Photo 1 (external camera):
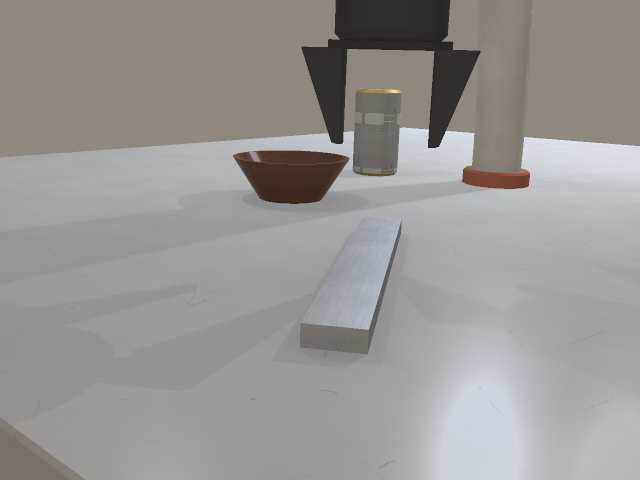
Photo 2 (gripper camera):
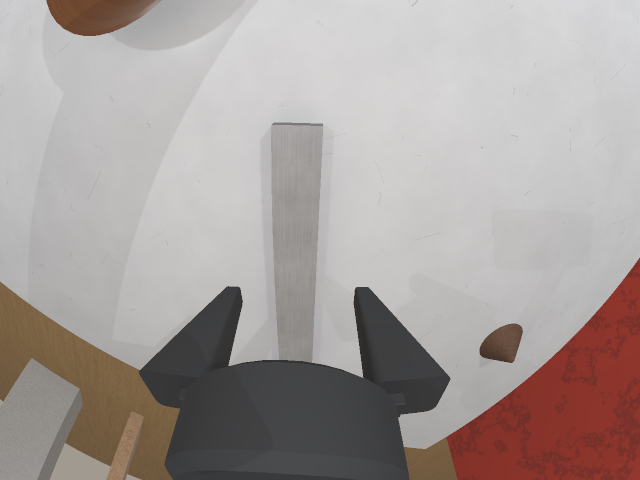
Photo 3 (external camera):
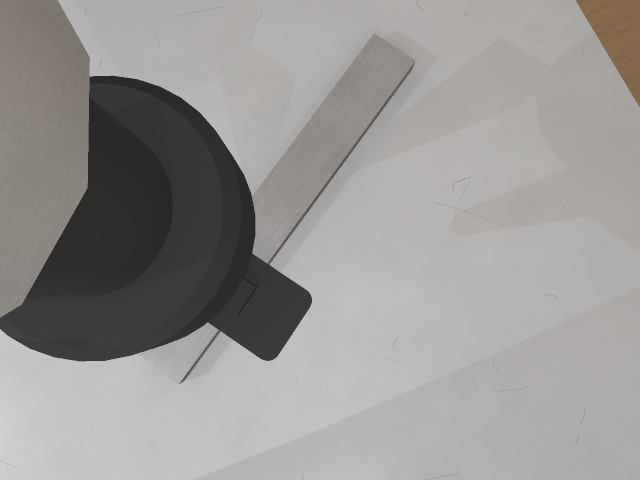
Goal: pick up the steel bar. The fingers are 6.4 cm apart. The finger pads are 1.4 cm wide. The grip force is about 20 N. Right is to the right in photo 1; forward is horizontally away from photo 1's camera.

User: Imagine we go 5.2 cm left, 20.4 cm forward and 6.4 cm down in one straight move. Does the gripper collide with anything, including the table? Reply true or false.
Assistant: true
